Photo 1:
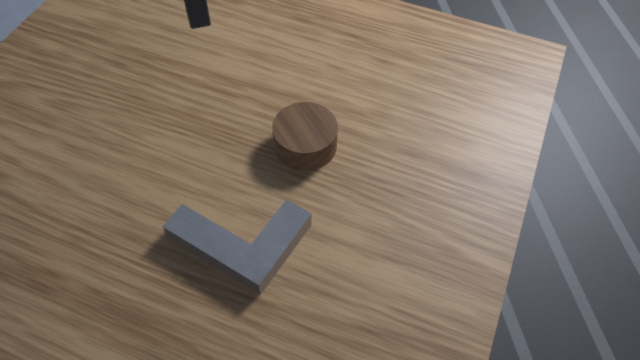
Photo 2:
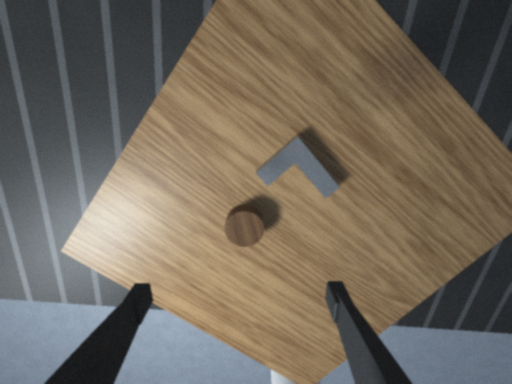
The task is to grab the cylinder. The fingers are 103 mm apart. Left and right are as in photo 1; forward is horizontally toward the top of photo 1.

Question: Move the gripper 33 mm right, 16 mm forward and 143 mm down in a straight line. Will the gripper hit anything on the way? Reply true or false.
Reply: false
